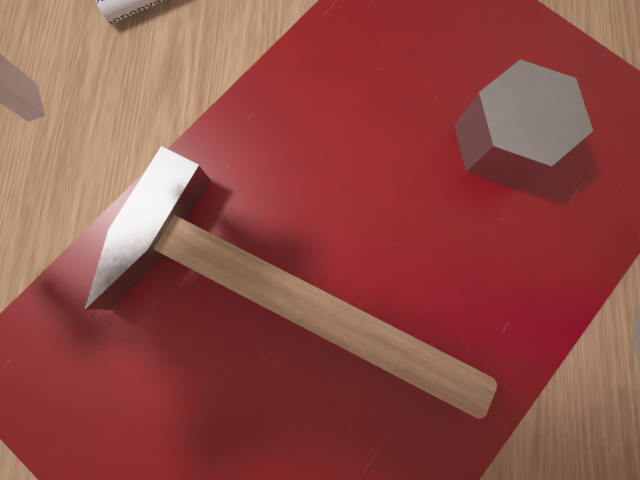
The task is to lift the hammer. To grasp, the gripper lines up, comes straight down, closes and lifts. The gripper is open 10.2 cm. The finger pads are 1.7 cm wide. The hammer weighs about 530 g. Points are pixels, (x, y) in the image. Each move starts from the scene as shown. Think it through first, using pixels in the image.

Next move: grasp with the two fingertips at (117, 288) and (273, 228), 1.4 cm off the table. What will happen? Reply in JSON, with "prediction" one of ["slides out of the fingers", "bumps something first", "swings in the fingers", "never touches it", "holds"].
Way in: a finger hits the hammer at (94, 277).
Answer: {"prediction": "bumps something first"}

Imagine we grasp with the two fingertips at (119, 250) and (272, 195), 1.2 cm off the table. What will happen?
Way in: a finger hits the hammer at (98, 262).
Answer: A finger hits the hammer on the way in.
